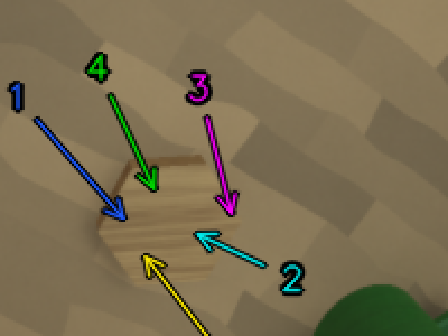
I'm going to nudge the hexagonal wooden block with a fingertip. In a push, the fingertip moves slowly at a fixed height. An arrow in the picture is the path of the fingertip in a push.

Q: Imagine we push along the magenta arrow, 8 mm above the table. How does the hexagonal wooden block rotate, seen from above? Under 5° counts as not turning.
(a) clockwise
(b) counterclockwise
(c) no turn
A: a
